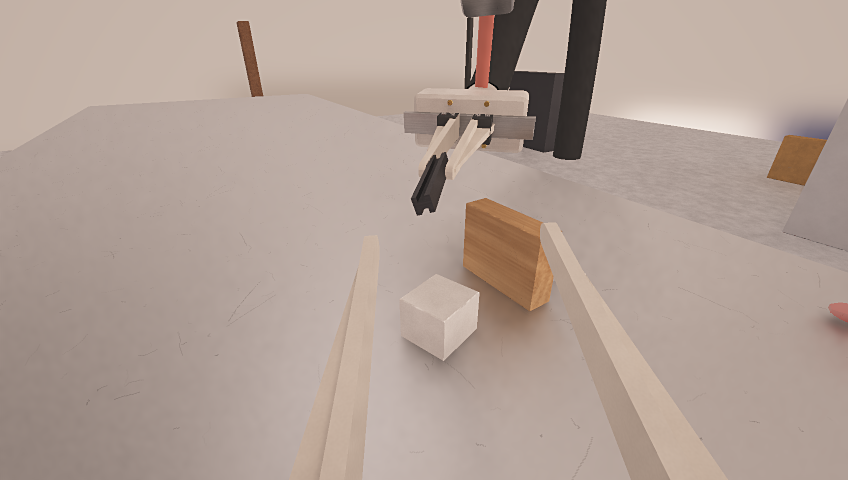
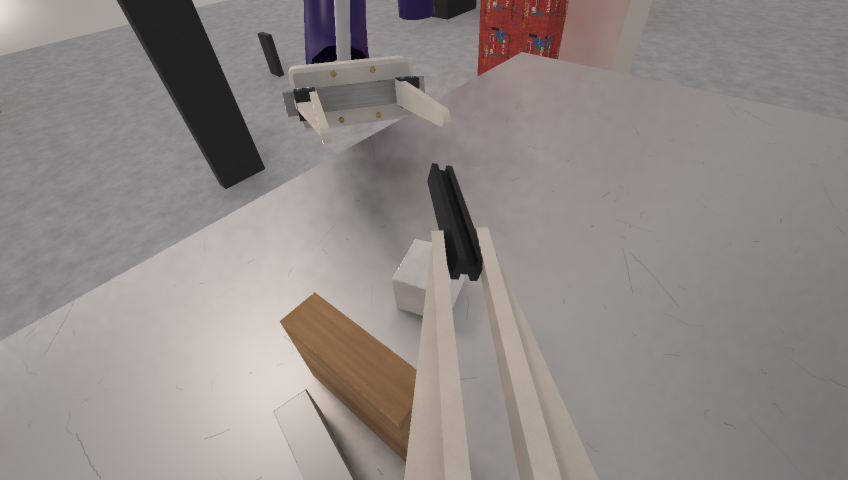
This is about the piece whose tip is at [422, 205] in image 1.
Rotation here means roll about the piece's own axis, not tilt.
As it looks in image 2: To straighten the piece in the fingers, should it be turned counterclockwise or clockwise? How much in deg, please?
counterclockwise, 17.2°
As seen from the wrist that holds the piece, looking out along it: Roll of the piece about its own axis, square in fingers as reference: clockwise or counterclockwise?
clockwise
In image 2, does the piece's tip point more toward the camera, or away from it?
away
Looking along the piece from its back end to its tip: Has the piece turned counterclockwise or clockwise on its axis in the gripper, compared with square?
clockwise
